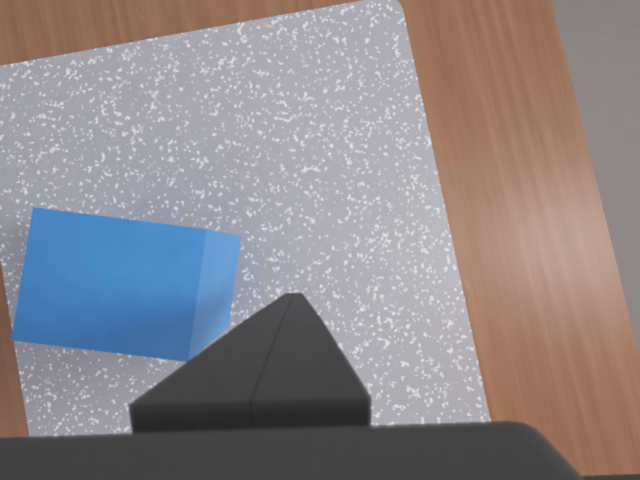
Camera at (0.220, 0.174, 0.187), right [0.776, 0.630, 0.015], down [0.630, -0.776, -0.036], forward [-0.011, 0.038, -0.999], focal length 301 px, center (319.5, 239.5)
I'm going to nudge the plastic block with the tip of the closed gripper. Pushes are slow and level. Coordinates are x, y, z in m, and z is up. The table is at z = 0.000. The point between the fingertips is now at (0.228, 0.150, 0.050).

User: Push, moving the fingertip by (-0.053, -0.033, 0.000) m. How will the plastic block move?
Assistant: It slides along with almost no turn.
